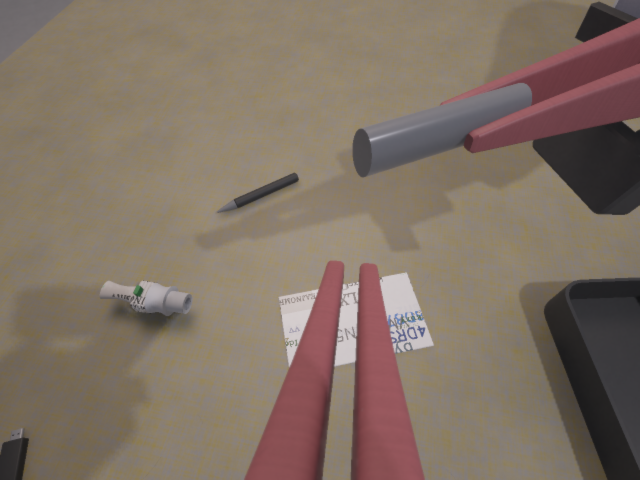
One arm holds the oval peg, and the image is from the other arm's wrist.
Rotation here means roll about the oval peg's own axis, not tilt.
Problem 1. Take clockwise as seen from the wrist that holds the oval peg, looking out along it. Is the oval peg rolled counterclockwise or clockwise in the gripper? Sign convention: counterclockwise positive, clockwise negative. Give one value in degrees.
15.4
